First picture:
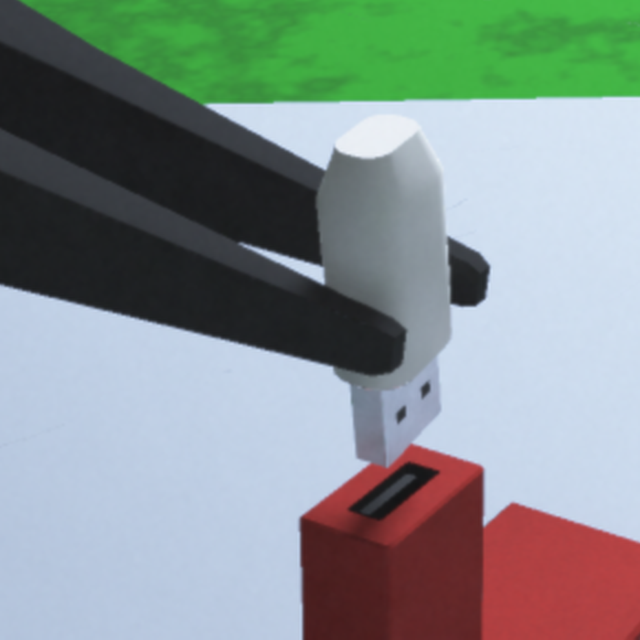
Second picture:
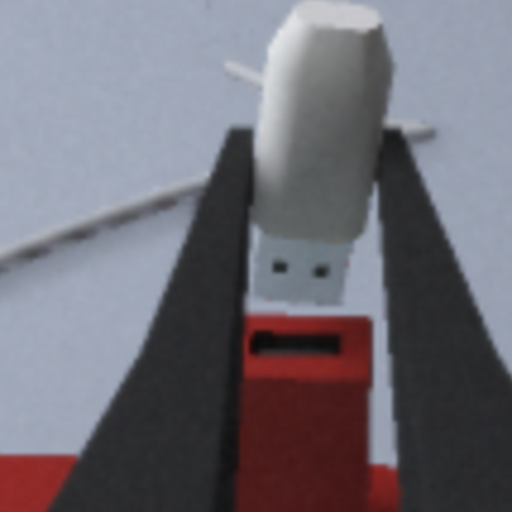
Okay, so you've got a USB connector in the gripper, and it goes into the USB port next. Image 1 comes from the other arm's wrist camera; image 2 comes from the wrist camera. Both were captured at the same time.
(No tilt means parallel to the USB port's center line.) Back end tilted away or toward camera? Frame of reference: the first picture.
toward
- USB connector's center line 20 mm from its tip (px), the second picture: (315, 166)

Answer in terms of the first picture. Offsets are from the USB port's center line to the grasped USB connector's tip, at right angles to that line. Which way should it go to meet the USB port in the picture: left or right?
Left

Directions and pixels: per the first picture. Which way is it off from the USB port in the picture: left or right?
Right

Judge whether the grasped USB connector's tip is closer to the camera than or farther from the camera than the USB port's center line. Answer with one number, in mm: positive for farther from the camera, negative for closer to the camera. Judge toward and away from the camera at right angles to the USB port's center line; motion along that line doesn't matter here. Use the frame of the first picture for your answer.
-0.5
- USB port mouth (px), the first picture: (394, 490)

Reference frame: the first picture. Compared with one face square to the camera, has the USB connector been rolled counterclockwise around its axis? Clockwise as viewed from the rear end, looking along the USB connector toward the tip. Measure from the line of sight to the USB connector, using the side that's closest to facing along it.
No
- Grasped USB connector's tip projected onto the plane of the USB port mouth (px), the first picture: (400, 492)
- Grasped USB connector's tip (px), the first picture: (399, 435)
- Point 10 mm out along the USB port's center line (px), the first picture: (394, 418)
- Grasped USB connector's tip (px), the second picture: (295, 293)
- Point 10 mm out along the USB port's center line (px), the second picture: (295, 285)
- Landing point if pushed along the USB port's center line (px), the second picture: (296, 340)
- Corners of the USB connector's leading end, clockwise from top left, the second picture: (250, 279), (340, 288), (341, 308), (249, 299)
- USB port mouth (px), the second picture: (296, 344)

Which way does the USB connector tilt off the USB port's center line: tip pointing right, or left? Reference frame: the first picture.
Right

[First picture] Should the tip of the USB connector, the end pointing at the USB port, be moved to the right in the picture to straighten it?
No

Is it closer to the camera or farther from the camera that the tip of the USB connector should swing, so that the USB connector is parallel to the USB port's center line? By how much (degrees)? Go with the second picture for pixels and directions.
1° farther
